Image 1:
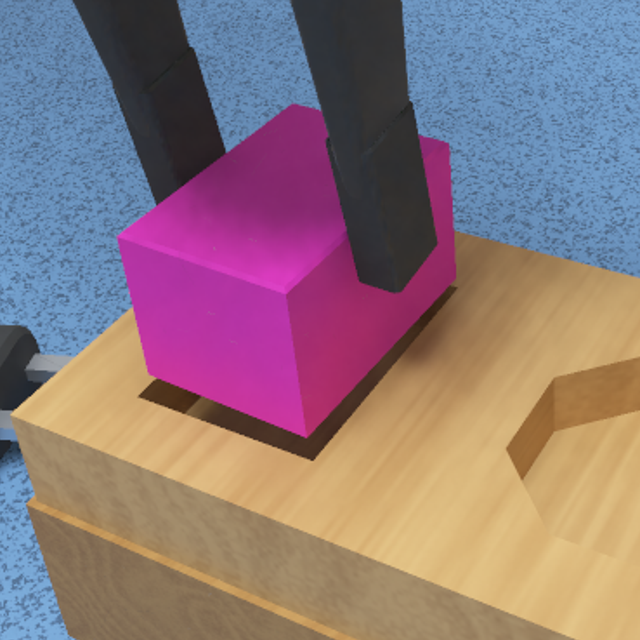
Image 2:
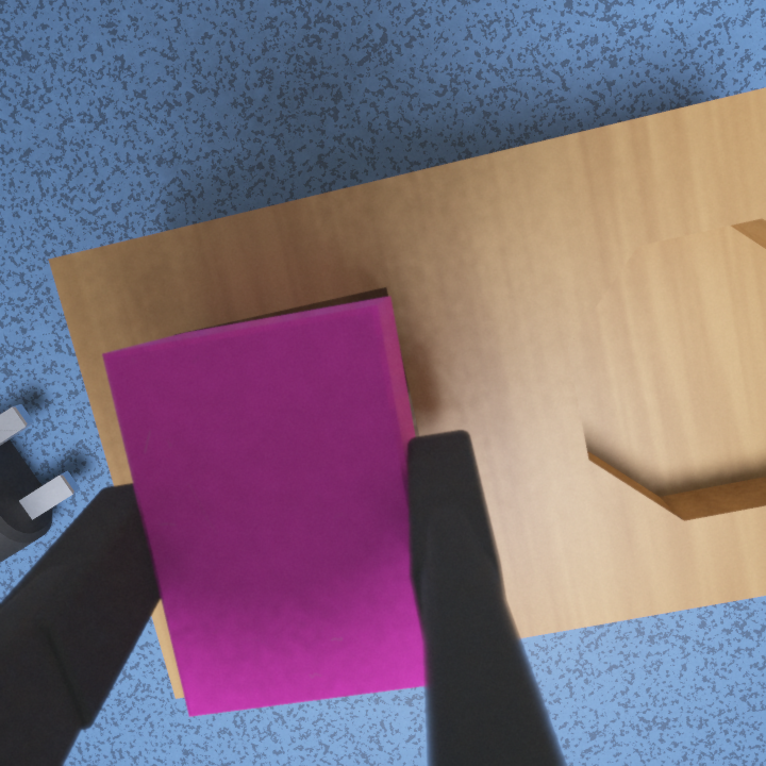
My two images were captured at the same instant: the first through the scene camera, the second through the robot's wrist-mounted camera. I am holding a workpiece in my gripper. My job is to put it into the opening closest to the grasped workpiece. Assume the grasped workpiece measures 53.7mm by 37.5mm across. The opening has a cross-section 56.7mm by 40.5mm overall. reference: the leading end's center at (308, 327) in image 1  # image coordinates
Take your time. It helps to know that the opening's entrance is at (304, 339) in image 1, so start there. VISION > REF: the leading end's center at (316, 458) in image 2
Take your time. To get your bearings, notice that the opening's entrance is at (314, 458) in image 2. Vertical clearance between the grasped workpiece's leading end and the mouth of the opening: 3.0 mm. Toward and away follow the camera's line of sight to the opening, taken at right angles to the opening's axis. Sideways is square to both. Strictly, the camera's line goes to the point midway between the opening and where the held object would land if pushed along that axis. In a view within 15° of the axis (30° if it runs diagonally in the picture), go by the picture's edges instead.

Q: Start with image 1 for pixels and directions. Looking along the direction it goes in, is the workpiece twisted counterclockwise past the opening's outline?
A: No.
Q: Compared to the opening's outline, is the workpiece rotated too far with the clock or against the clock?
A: with
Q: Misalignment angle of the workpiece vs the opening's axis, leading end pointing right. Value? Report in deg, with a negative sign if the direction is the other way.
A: 0.0
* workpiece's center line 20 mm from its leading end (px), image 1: (297, 245)
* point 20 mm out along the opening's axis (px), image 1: (292, 258)
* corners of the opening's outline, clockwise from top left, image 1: (136, 396), (297, 242), (458, 287), (313, 461)
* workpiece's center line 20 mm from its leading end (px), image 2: (295, 492)
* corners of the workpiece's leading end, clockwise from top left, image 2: (191, 335), (387, 301), (436, 576), (250, 603)
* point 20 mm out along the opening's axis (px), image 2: (294, 491)
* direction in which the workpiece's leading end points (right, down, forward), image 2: [0.06, -0.16, 0.99]
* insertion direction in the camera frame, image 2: [0.06, -0.16, 0.99]
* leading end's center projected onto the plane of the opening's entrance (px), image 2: (318, 454)
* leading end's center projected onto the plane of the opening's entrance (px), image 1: (309, 339)
